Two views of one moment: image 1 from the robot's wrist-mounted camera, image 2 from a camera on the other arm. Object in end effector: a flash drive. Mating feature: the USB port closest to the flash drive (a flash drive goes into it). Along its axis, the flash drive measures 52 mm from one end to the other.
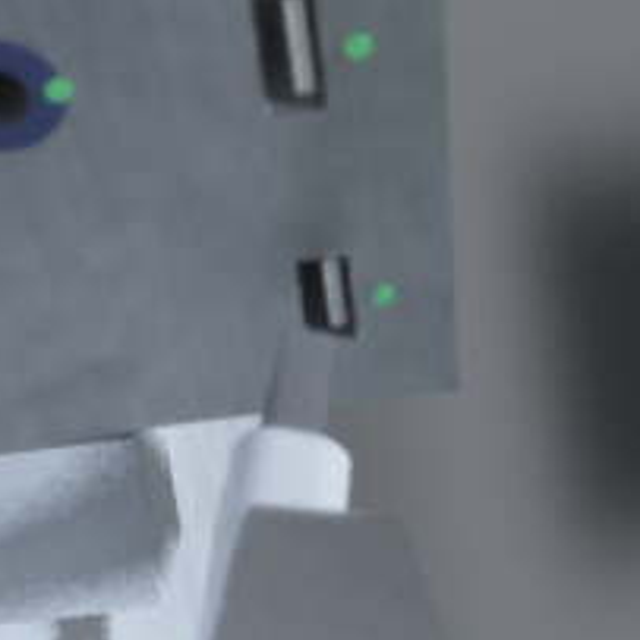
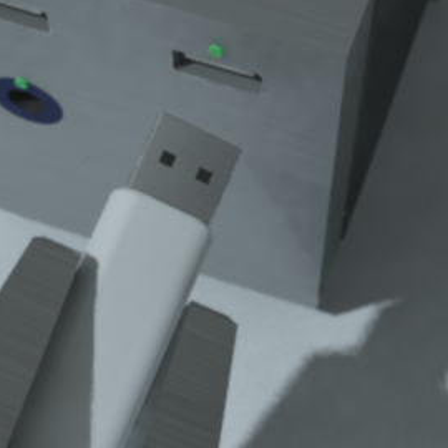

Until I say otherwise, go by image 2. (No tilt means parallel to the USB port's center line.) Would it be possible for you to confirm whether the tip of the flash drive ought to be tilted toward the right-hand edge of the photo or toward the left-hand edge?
It ought to be tilted toward the left-hand edge.
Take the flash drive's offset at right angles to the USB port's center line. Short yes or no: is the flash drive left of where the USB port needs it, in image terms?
No
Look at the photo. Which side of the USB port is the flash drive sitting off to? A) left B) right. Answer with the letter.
B
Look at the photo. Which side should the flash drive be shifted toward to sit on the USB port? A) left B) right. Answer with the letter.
A
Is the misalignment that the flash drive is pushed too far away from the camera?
Yes
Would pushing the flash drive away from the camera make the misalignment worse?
Yes
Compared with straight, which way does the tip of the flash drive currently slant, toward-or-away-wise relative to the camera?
Toward the camera
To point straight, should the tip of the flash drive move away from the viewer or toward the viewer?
away
